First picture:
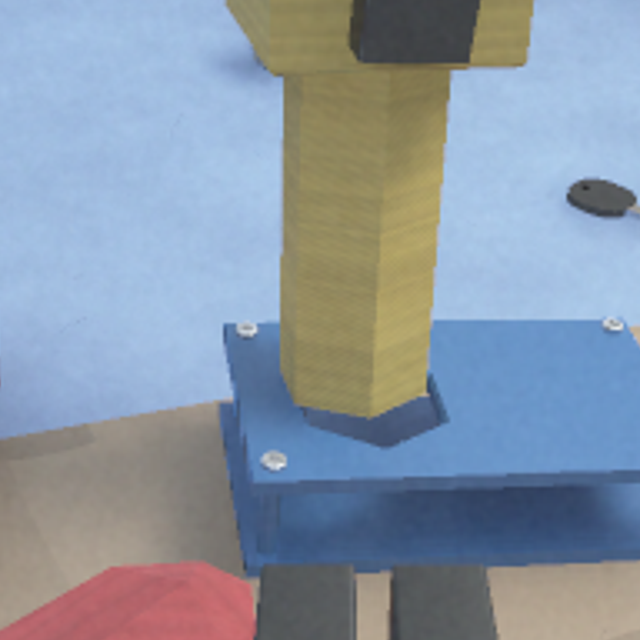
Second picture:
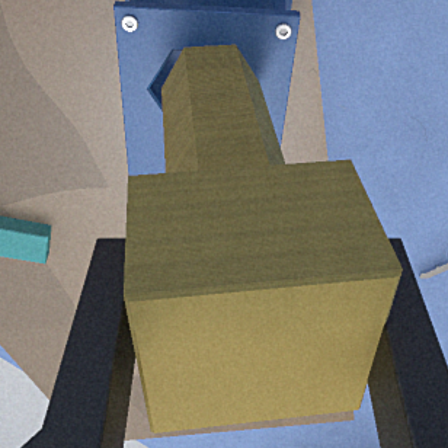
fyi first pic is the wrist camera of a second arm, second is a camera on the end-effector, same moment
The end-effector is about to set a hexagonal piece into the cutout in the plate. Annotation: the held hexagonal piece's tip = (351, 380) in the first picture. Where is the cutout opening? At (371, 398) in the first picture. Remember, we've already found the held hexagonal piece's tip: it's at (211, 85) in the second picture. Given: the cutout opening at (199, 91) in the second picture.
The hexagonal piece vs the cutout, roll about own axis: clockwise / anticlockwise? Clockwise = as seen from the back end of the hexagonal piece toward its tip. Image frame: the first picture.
Anticlockwise

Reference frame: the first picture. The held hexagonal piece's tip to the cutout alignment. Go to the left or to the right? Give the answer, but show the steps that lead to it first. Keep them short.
Tip at (351, 380), cutout at (371, 398)
Gap along the axis ≈ 2.3 mm
Pushed straight in, it lands at (350, 387)
Its miss has a component of 21.8 px to the left
Scale that way ≈ 4.05 px/mm
Offset = 21.8 / 4.05 = 5.4 mm
So: Right

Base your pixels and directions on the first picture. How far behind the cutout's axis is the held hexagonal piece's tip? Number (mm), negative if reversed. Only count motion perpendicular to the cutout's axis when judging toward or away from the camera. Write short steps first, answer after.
The first picture: tip at (351, 380), cutout at (371, 398)
The second picture: tip at (211, 85), cutout at (199, 91)
Let g be the gap along the axis, d the offset away from the first picture's camera, and s the offset to the right in the first picture
s ≈ -5.4 mm
In the first picture it looks 3.8 mm out along the axis: 0.82 g + 0.58 d + 0.01 s = 3.8
In the second picture it looks 4.4 mm across the axis (right is positive): 0.98 d - 0.22 s = 4.4
Solving: g = 2.4 mm, d = 3.3 mm
So: 3.3

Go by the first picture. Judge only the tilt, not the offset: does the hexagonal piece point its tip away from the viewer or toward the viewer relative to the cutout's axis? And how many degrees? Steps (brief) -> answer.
Tip at (351, 380)
50 mm back along its center line: (360, 186)
If it were straight, that would be at (374, 197)
The difference has a component of 9.9 px away from the viewer
At about 2.02 px/mm, that's 9.9 / 2.02 = 4.9 mm
Its back end leans asin(4.9 / 50) = 6° that way, so its tip points toward the viewer
So: Toward, 6°

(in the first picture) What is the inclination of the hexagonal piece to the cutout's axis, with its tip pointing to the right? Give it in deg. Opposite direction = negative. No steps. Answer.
4

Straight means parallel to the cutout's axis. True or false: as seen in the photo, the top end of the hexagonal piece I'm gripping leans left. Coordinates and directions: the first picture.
True
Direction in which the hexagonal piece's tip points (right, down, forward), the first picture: [-0.03, 0.85, 0.53]
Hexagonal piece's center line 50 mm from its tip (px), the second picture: (225, 165)
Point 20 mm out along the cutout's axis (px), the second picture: (196, 121)
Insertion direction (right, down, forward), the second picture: [0.00, -0.68, 0.74]
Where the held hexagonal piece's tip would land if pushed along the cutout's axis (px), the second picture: (211, 82)
